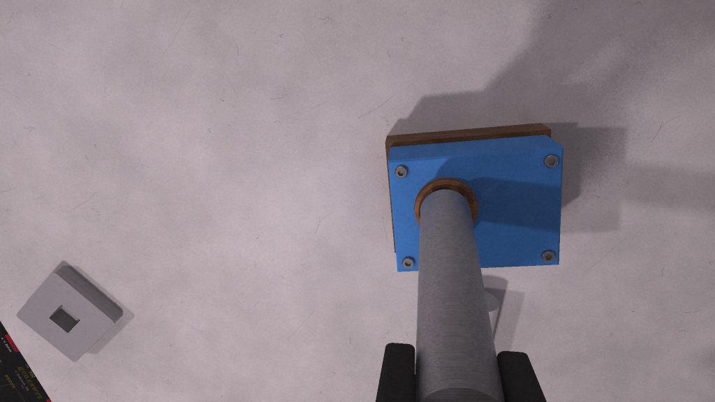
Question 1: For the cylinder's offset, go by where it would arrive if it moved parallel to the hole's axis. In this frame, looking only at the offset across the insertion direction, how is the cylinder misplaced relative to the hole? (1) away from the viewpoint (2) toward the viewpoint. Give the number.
2

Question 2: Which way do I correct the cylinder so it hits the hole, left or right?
right

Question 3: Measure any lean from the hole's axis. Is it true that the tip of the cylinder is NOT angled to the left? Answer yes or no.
yes

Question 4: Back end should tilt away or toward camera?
toward
